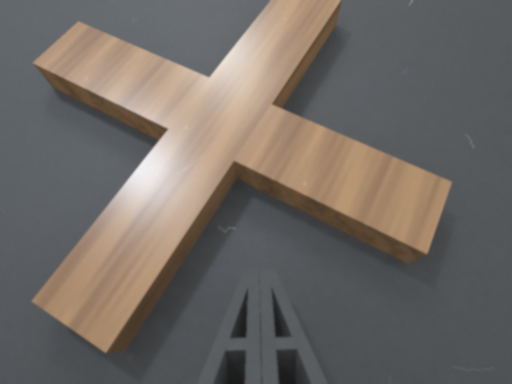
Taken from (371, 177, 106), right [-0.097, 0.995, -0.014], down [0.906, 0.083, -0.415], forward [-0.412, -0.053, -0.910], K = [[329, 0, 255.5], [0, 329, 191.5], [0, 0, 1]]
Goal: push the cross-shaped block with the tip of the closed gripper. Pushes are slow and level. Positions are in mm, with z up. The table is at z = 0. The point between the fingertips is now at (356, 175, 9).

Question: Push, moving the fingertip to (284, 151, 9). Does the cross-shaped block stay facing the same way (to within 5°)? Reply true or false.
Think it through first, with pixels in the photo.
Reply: The push goes from (259, 287) to (213, 88).
In the photo, it goes mostly up.
The center of mass is at (222, 127).
The push's line passes through the center of mass.
Pushing up, through the center of mass, slides it with almost no turn.
Answer: true

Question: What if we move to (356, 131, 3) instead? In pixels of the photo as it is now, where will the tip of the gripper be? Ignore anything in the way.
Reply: (119, 276)

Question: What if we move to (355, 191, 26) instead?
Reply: (324, 278)

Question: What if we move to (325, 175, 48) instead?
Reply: (272, 111)

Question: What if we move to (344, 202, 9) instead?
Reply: (351, 252)
